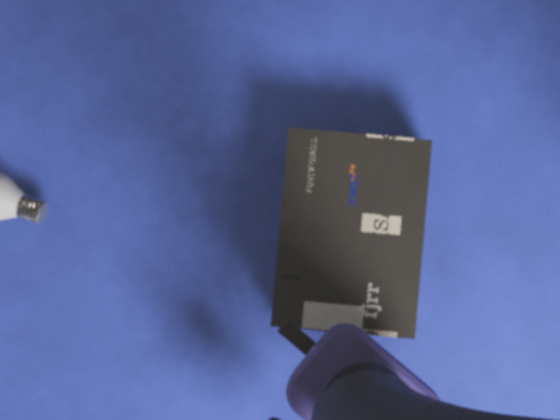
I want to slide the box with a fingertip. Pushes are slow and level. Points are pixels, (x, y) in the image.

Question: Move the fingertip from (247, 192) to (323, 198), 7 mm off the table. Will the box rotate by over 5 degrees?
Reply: Yes.

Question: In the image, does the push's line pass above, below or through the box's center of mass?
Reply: Above it

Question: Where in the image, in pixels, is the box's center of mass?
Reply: (351, 233)
